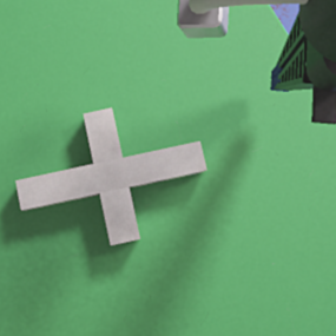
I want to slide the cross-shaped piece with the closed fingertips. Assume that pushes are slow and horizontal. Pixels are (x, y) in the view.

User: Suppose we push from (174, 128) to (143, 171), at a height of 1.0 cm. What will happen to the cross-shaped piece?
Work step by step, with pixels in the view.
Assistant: In the view, it goes mostly down.
The center of mass is at (111, 176).
The push's line passes right of the center of mass.
Pushing down, right of the center of mass, turns it clockwise.
Answer: It slides, and turns clockwise by about 20° (seen from above).
